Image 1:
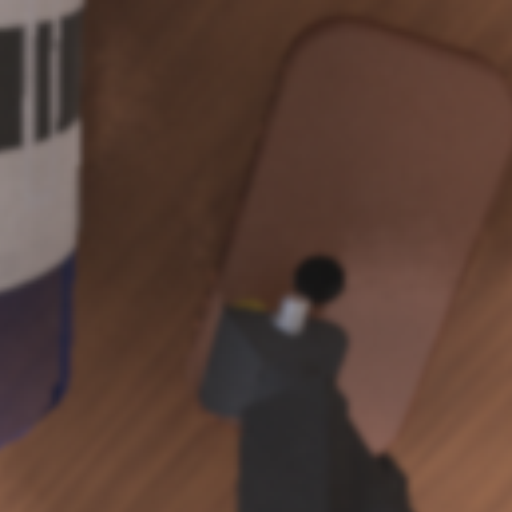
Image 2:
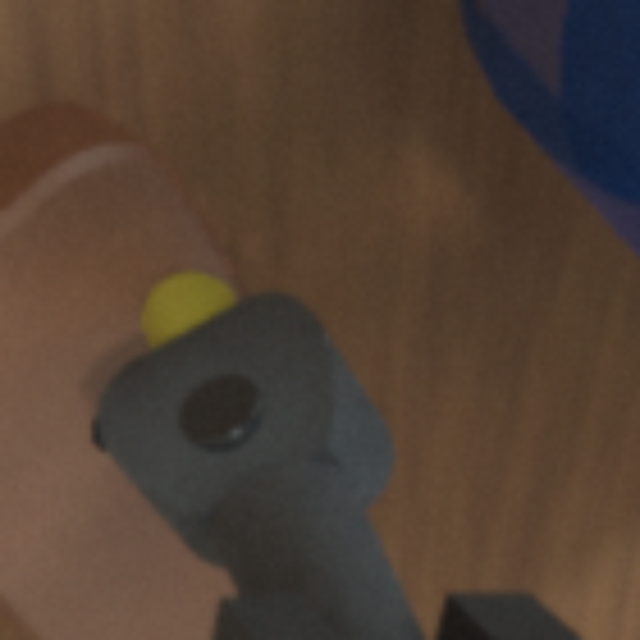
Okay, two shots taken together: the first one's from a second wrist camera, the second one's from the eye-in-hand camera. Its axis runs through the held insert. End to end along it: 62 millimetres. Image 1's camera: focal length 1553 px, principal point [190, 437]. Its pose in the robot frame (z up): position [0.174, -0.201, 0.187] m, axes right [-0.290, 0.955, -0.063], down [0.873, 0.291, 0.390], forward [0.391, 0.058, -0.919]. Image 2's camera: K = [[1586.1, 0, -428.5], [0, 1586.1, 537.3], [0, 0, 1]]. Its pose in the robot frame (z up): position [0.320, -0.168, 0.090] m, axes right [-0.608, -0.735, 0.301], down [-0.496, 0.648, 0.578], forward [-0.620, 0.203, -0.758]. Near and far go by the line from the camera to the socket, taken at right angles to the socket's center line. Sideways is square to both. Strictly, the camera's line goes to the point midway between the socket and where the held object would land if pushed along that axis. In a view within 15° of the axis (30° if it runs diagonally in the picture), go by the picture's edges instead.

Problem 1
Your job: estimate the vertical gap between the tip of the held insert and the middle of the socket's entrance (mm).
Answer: 0.9 mm
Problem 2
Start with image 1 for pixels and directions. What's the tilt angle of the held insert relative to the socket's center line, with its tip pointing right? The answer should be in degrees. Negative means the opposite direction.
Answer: -17
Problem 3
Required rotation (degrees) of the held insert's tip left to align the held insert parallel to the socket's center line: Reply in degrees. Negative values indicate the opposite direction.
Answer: -17
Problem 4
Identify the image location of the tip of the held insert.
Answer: [242, 318]
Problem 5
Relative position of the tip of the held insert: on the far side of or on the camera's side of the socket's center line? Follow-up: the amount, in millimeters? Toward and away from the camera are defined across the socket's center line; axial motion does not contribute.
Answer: far side, 4.8 mm
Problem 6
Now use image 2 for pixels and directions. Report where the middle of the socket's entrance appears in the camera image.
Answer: [129, 417]
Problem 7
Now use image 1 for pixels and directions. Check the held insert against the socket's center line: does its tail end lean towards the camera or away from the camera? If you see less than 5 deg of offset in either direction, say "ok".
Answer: away
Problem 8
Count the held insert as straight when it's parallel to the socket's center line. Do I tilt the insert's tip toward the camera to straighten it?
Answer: No.
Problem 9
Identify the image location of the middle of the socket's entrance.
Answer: [319, 280]
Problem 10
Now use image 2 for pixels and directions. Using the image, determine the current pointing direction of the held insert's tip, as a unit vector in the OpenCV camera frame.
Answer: [-0.04, -0.74, 0.67]
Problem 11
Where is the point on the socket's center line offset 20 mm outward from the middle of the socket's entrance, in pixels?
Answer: [304, 578]
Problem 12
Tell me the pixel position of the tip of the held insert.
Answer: [181, 299]
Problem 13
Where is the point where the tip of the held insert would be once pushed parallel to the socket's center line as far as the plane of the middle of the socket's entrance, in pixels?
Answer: [173, 293]
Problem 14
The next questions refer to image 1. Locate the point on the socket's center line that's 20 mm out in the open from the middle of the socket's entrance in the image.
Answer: [321, 334]
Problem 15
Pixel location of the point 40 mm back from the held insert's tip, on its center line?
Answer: [347, 484]
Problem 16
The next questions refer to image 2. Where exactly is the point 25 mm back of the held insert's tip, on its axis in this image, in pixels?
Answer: [307, 568]
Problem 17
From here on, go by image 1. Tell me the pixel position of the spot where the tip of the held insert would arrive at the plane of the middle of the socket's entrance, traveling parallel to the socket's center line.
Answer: [242, 316]
